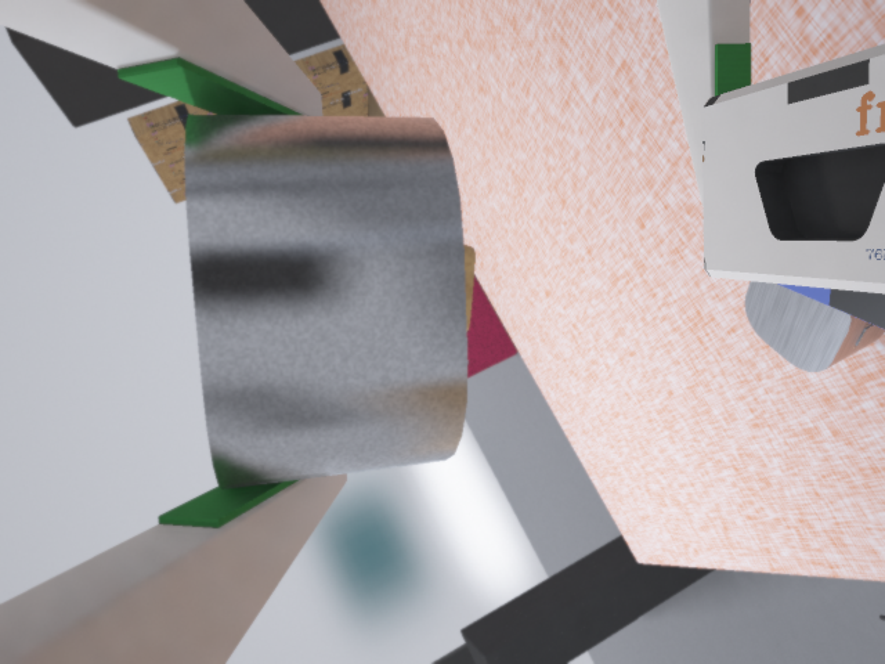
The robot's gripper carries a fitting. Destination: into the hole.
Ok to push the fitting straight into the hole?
Not yet. Tilt the fitting's back end 2.8° toward the bottom of the picture, pivoting on its leading end. Move the fitting 9.2 mm toward the top of the picture and 10.8 mm toward the viewer. Then push it straight in.
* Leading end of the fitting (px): [451, 286]
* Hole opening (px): [815, 197]
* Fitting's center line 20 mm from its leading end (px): [333, 292]
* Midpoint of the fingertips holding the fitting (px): [314, 292]
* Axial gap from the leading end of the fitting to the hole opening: 65.2 mm
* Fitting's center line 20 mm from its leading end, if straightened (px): [334, 298]
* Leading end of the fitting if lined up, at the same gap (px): [465, 227]
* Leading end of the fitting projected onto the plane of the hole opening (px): [771, 251]
